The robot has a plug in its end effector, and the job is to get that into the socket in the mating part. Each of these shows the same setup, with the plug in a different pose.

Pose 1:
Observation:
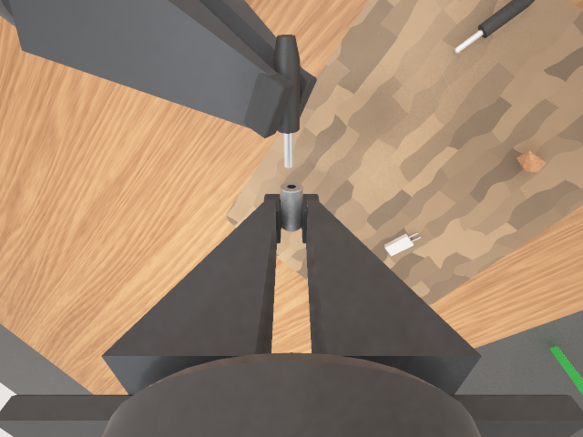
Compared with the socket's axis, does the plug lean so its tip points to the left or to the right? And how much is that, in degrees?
right, 1°
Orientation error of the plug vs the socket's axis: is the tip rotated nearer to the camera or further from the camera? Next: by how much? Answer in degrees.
further, 8°
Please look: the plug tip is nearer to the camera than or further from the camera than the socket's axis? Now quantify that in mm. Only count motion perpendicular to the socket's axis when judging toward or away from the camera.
nearer, 2.5 mm
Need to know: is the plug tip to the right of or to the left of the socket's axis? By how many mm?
left, 1.3 mm

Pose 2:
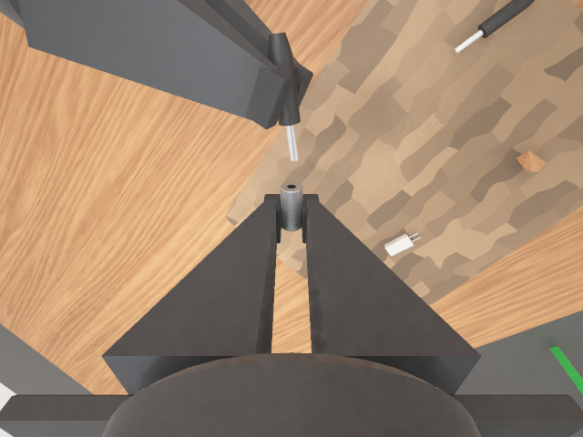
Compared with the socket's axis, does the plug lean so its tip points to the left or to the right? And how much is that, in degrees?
right, 8°
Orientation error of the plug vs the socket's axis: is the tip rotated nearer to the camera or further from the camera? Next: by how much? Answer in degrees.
further, 3°
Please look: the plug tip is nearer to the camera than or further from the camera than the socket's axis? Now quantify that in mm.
further, 3.3 mm
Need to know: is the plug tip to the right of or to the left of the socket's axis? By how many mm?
right, 1.5 mm

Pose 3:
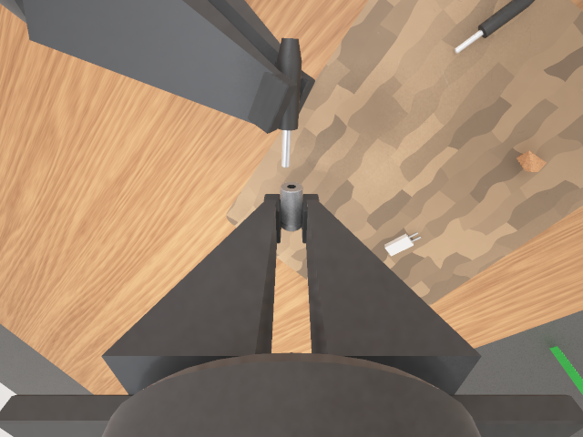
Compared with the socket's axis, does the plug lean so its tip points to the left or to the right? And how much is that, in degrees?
left, 2°
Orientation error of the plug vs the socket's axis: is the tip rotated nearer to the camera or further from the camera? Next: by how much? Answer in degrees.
nearer, 1°
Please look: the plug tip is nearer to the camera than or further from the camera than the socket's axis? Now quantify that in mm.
further, 0.3 mm
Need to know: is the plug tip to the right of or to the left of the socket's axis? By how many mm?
left, 2.9 mm

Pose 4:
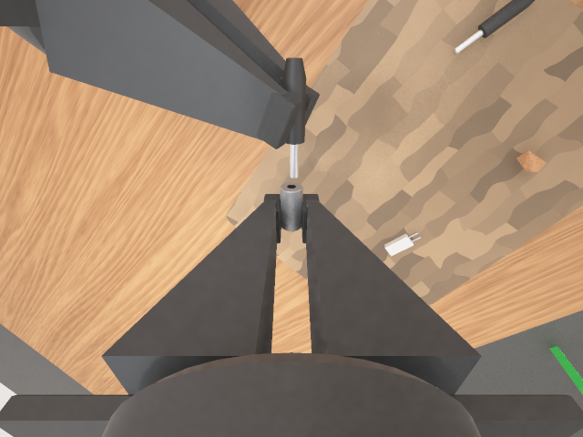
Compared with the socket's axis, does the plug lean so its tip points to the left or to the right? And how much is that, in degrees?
0°
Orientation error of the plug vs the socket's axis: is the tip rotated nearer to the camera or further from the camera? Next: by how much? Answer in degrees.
further, 1°
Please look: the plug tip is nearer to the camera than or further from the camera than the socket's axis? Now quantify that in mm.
further, 2.4 mm
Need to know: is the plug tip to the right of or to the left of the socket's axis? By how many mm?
right, 1.2 mm

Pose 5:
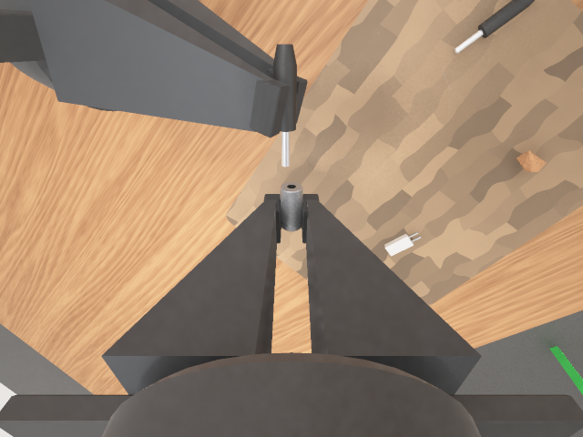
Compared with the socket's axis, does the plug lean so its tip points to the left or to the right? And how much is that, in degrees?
0°
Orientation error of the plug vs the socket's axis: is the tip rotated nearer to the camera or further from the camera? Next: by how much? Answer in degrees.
0°
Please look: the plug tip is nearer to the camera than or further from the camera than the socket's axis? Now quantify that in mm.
further, 5.5 mm
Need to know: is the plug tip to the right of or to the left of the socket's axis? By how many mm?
left, 2.8 mm

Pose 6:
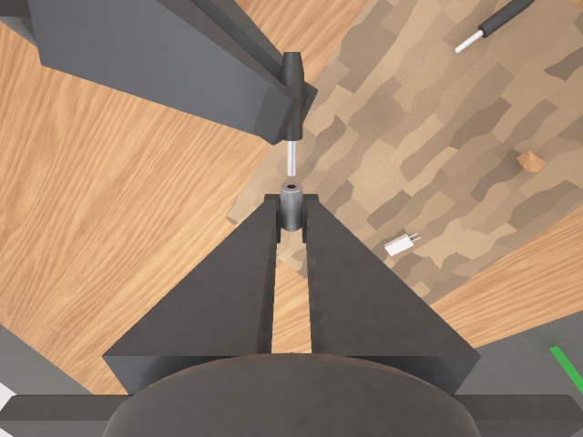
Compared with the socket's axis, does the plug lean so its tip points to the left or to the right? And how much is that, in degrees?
0°
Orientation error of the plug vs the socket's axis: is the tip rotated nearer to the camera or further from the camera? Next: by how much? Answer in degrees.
0°
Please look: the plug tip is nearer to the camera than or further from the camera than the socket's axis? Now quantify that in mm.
0.0 mm
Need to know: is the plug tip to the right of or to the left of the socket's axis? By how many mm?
0.0 mm

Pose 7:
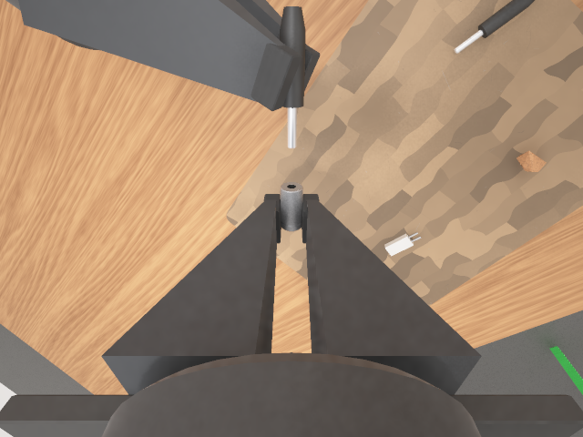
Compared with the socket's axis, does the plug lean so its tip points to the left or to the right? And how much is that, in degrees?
0°
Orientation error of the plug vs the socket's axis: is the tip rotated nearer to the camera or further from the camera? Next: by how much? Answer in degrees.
0°
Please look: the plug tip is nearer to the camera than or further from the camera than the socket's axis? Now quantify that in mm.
further, 0.1 mm
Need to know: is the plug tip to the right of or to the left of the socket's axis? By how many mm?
right, 0.1 mm
